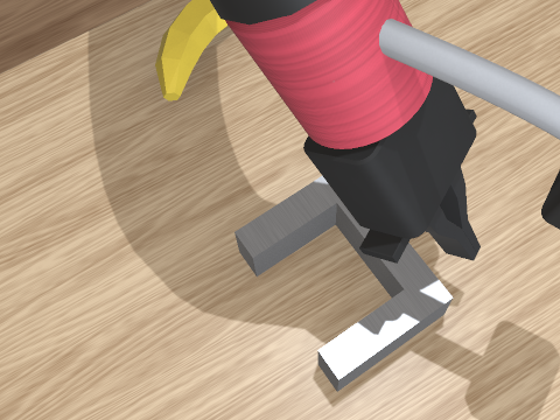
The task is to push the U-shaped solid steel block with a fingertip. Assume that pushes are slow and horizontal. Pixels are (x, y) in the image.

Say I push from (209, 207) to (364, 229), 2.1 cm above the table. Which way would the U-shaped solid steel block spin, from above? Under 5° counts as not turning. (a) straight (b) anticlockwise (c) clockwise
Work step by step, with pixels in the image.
In the image, it goes mostly right.
The center of mass is at (352, 265).
The push's line passes above the center of mass.
Pushing right, above the center of mass, turns it clockwise.
Answer: c
